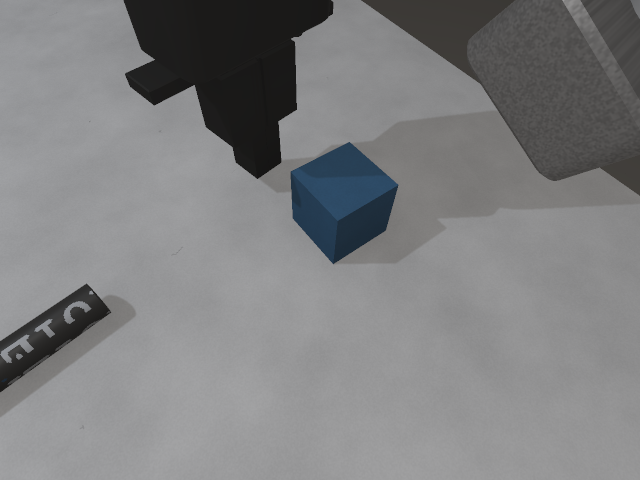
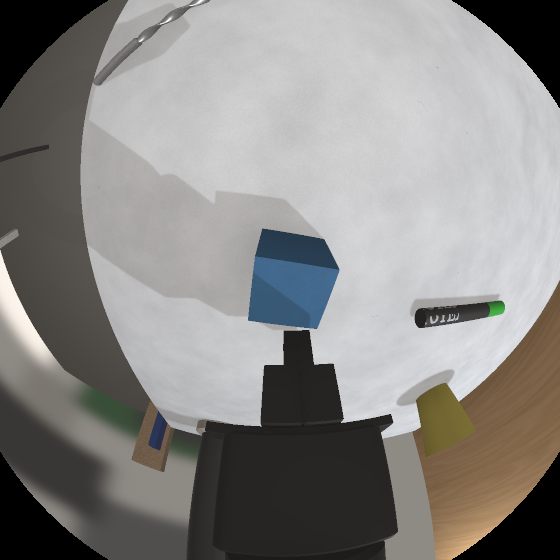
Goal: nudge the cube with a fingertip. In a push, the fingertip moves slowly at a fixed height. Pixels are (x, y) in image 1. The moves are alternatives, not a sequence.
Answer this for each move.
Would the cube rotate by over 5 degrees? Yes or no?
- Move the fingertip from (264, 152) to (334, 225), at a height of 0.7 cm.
Yes
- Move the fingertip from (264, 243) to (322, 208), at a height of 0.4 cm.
Yes
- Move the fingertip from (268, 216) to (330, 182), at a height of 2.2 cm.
Yes
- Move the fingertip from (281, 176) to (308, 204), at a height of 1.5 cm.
Yes
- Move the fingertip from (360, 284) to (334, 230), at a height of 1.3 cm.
Yes
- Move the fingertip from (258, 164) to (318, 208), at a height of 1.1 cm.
Yes
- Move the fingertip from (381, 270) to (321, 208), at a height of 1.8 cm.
Yes
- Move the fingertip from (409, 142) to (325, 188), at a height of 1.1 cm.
Yes
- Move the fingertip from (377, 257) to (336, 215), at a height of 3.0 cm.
Yes
